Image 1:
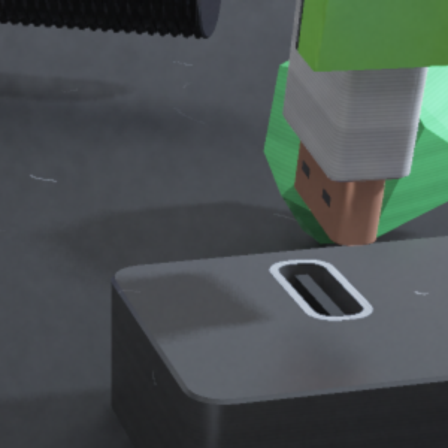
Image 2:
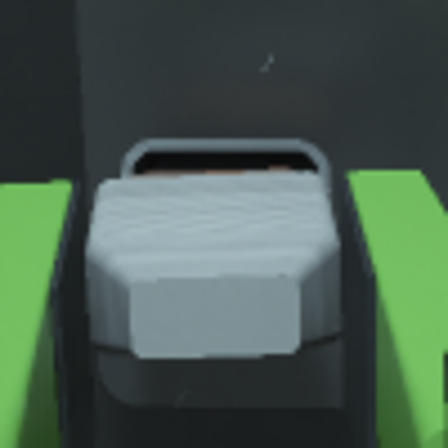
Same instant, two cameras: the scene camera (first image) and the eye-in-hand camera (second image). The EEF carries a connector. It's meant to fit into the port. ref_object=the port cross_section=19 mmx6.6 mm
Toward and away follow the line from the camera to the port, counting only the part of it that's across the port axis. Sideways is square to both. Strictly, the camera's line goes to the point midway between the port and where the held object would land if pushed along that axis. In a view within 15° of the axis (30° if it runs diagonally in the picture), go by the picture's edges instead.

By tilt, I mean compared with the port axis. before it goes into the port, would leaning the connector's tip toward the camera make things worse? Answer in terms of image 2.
no
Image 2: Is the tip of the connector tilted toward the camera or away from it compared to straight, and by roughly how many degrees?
Away from the camera, 5°
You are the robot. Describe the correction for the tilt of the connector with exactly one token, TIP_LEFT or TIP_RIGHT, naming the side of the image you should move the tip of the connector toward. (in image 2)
TIP_RIGHT
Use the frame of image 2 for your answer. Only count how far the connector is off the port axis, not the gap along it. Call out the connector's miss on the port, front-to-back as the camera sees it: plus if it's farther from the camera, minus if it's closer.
-1.2 mm
